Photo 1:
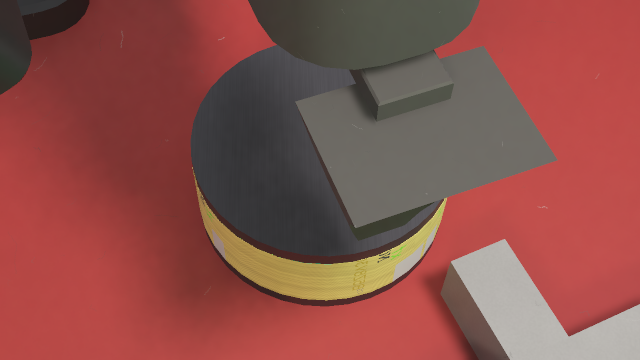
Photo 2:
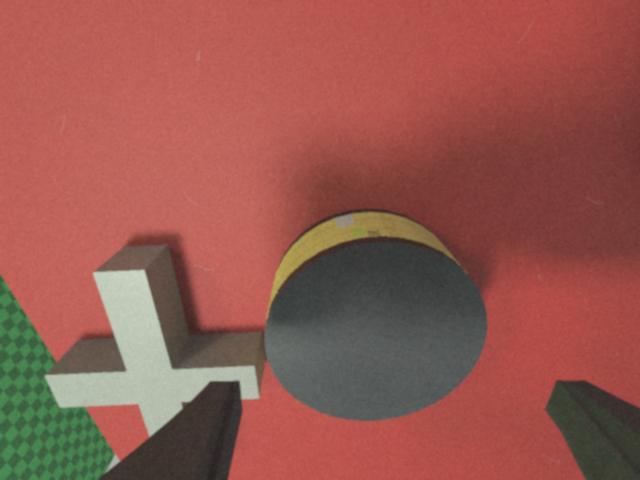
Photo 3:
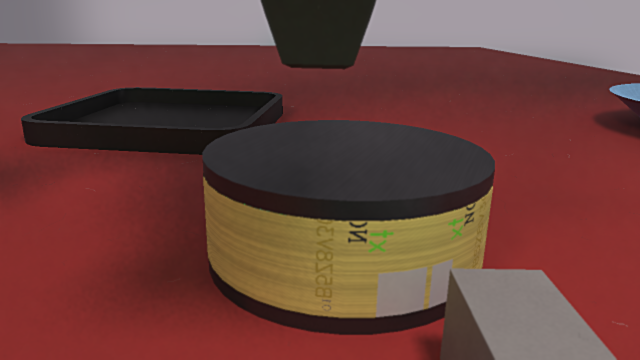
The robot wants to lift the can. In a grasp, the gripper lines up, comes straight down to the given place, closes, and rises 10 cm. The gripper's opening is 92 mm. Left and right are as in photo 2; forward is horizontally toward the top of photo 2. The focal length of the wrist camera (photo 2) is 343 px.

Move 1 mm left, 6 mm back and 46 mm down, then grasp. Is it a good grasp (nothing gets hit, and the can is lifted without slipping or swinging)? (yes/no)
yes

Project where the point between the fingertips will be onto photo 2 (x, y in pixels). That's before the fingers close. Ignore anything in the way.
(368, 316)

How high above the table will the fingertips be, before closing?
18 mm

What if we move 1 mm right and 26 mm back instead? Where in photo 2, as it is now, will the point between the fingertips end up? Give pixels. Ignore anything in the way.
(391, 453)
